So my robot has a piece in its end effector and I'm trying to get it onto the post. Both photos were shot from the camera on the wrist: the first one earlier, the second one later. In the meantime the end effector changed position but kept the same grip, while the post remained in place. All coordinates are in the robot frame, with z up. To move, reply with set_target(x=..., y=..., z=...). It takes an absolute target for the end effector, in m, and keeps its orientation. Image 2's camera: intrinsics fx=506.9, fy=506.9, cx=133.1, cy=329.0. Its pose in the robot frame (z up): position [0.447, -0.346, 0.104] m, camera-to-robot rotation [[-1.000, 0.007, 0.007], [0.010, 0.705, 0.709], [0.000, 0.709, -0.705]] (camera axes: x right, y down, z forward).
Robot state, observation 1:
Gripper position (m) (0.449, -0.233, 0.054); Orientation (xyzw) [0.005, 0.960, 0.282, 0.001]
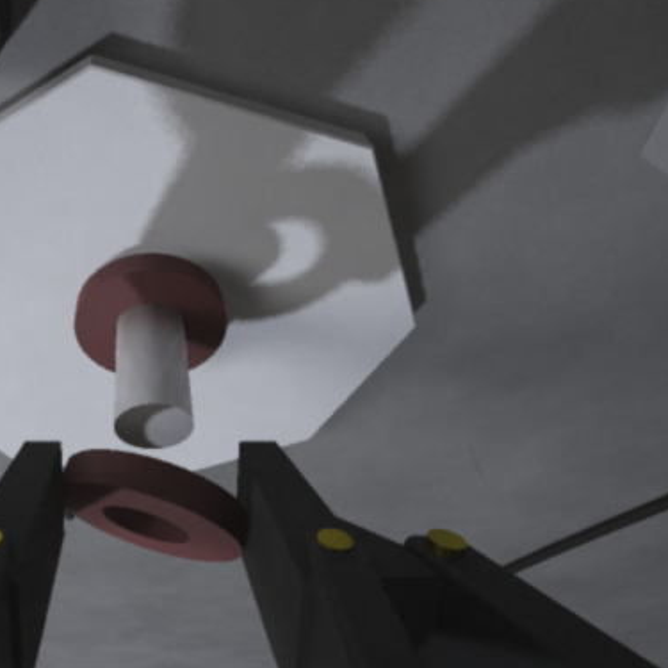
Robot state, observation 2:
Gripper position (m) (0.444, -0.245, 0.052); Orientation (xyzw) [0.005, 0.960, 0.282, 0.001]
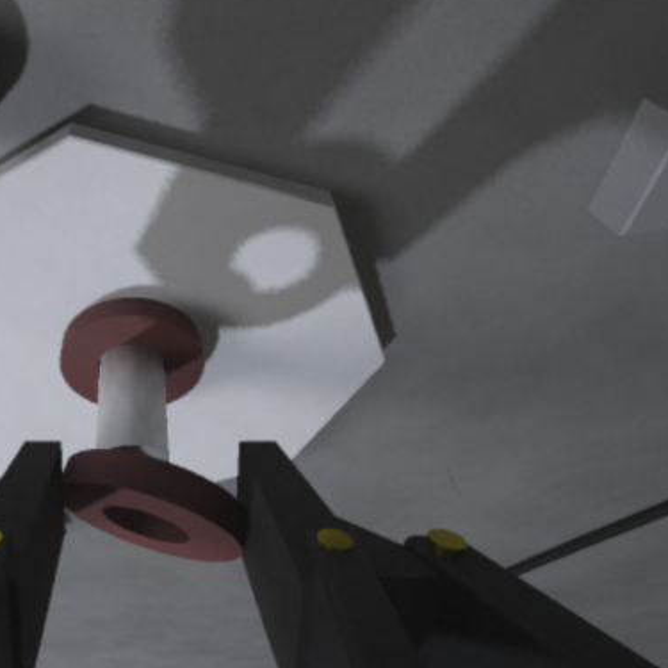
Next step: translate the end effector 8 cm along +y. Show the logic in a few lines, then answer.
Now at (0.444, -0.245, 0.052)
Move by (0.000, 0.080, 0.000)
x: 0.444 + 0.000 = 0.444
y: -0.245 + 0.080 = -0.165
z: 0.052 + 0.000 = 0.052
=> set_target(x=0.444, y=-0.165, z=0.052)
